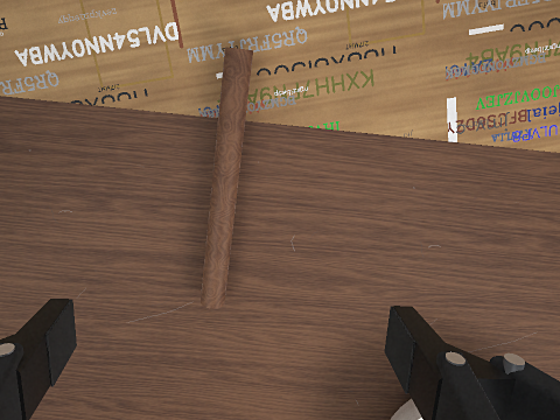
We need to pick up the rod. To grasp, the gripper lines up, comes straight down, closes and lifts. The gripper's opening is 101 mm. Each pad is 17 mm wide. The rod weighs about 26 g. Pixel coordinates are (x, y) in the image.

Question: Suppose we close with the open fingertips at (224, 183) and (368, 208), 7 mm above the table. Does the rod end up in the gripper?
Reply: No
